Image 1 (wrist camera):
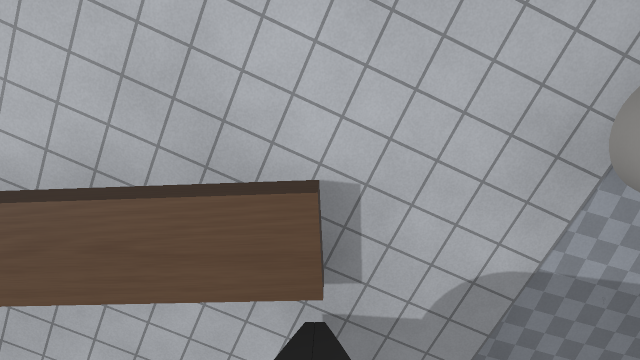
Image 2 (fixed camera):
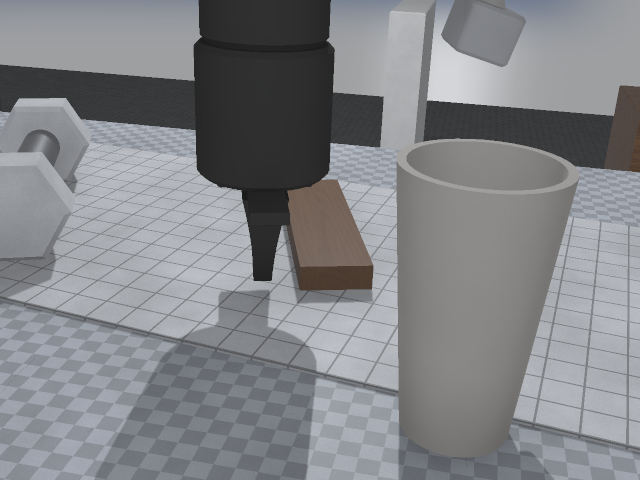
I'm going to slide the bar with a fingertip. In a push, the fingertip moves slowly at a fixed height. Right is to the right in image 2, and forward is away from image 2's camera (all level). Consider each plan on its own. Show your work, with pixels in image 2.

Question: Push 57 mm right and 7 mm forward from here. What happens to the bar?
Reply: Center of mass: (320, 227)
Path: (262, 278) to (370, 277)
Looking along the push, its line passes 66 mm right of the center of mass.
Pushing on the right turns it counterclockwise.
Answer: It slides, and turns counterclockwise by about 25° (seen from above).

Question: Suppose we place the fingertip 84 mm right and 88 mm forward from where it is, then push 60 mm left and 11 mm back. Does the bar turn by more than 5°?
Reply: Center of mass: (320, 227)
Path: (406, 221) to (311, 225)
Looking along the push, its line passes 9 mm right of the center of mass.
Pushing on the right turns it counterclockwise.
Answer: Yes.

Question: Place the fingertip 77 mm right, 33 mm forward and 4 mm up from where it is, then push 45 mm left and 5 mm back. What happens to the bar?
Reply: Center of mass: (320, 227)
Path: (404, 251) to (325, 252)
Looking along the push, its line passes 41 mm left of the center of mass.
Pushing on the left turns it clockwise.
Answer: It slides, and turns clockwise by about 20° (seen from above).

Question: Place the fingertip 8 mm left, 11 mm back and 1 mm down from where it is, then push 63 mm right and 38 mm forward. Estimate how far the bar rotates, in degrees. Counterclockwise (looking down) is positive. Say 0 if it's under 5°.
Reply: Center of mass: (320, 227)
Path: (245, 289) to (365, 262)
Looking along the push, its line passes 49 mm right of the center of mass.
Pushing on the right turns it counterclockwise.
Answer: 29
